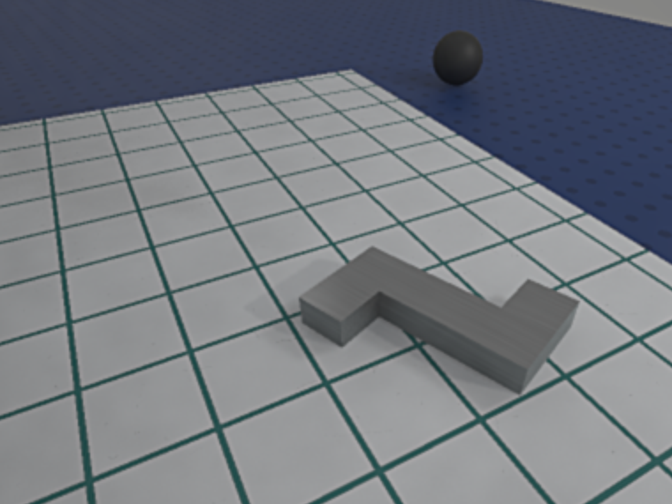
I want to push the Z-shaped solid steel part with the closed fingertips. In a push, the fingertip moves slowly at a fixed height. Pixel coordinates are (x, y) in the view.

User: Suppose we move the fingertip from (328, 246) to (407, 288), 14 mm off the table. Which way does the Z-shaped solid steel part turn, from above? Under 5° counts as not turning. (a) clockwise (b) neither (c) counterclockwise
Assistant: b
